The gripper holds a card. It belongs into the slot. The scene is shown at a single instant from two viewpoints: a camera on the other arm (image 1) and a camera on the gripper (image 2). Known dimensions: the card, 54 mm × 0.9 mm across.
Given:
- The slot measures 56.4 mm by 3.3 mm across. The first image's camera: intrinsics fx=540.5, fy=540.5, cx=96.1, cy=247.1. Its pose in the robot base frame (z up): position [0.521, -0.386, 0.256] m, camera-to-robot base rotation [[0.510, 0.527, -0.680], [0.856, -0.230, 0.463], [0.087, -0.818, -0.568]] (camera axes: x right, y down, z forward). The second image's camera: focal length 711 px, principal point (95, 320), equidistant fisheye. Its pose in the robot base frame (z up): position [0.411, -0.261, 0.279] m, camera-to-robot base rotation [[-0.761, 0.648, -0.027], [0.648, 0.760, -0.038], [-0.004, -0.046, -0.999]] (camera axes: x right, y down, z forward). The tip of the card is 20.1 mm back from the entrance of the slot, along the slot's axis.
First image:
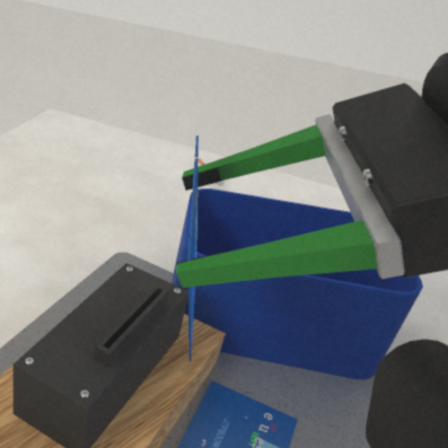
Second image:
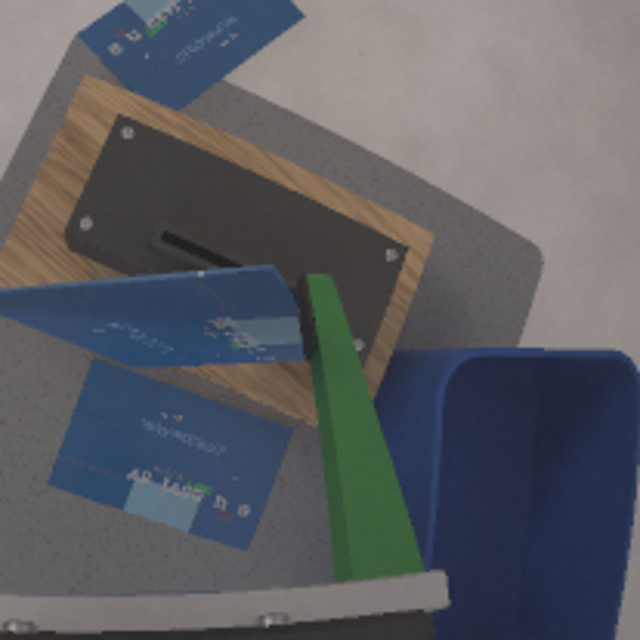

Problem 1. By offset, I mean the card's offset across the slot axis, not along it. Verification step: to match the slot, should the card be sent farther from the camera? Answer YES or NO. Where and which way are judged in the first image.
YES
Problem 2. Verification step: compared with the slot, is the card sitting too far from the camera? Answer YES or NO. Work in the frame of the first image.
NO
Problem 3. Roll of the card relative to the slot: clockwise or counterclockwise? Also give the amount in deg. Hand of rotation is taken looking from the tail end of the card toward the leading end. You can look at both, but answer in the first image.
24 degrees counterclockwise
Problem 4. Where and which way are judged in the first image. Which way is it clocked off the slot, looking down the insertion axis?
Counterclockwise
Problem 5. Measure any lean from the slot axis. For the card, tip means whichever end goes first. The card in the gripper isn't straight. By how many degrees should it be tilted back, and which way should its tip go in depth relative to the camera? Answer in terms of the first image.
25°, tip toward the camera
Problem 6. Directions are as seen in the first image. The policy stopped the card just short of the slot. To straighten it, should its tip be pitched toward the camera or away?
Its tip should be pitched toward the camera.
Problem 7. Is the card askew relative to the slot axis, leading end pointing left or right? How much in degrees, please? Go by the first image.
8 degrees right
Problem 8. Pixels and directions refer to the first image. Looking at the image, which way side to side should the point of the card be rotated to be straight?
Left
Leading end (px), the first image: (193, 307)
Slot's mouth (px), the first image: (135, 316)
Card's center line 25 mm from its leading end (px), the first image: (193, 281)
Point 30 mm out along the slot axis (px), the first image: (143, 269)
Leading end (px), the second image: (229, 362)
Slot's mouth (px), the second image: (248, 273)
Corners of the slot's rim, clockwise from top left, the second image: (164, 230), (332, 306), (328, 316), (159, 240)
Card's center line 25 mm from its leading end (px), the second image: (205, 347)
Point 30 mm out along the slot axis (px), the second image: (272, 260)
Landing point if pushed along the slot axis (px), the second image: (217, 361)
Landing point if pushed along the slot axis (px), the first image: (185, 338)
